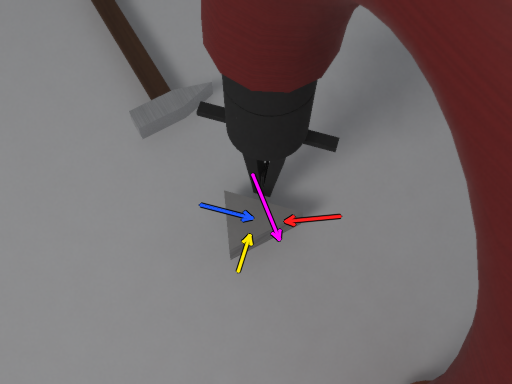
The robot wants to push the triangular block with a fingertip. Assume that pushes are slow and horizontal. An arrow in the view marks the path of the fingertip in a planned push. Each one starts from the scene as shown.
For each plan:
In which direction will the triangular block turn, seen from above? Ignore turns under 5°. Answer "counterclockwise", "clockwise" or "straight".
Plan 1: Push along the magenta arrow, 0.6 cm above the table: clockwise
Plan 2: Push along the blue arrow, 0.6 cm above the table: clockwise
